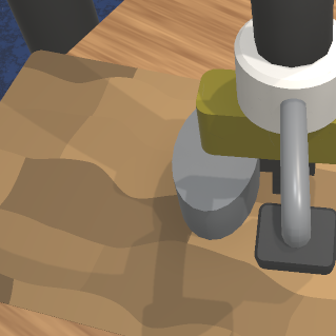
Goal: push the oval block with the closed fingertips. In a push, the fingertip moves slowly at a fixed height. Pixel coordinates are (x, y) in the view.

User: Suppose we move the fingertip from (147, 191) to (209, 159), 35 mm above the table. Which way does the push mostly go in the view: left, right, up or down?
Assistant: right

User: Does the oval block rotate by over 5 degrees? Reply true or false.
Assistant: false
